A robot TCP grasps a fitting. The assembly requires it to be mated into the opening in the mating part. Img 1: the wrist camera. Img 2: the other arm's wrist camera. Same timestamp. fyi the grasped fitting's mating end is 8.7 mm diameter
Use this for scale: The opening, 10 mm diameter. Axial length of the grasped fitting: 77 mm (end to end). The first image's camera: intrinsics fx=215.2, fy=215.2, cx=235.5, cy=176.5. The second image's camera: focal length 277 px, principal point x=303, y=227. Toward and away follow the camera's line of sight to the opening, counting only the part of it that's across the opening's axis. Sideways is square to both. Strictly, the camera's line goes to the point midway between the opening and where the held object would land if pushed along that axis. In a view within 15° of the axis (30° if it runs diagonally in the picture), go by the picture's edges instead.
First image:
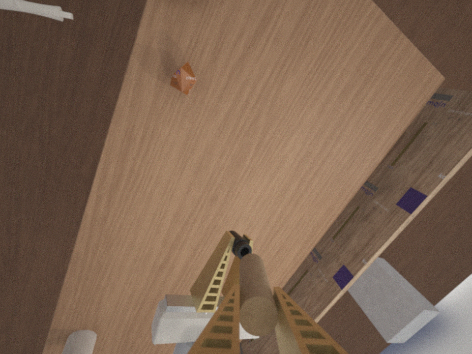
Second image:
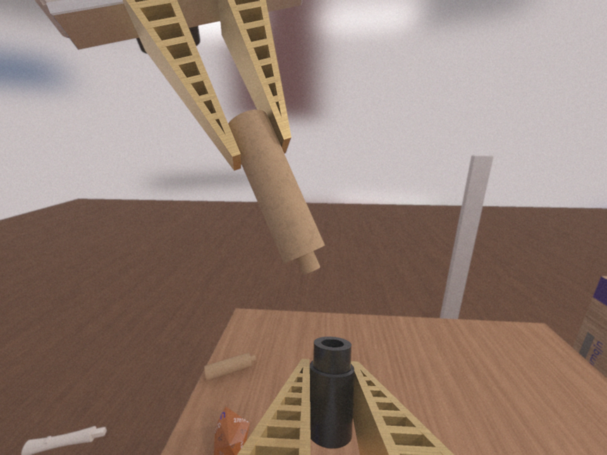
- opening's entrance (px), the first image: x=244, y=252
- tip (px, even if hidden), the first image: x=251, y=261
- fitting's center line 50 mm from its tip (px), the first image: x=255, y=290
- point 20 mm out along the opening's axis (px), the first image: x=254, y=261
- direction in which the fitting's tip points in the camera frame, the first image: [0.02, 0.02, 1.00]
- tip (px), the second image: x=311, y=270
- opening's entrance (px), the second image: x=332, y=343
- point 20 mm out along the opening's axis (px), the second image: x=334, y=297
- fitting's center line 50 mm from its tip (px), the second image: x=269, y=173
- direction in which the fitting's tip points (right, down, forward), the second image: [0.40, 0.91, -0.06]
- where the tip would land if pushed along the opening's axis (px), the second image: x=309, y=339
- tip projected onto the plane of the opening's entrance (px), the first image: x=237, y=247

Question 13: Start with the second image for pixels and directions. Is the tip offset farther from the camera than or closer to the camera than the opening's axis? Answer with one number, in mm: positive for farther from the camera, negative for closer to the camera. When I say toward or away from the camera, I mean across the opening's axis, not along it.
2.9

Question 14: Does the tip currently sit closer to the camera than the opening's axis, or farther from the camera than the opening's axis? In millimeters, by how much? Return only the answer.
farther, 2.9 mm

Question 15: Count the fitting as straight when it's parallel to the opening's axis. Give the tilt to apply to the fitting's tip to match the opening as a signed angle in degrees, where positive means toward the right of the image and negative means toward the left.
-26°

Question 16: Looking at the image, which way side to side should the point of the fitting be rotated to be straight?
Left

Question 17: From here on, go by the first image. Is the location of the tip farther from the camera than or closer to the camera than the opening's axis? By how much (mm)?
closer, 10.8 mm

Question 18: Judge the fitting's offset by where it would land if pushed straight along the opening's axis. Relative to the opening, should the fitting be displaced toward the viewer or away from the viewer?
Away from the viewer
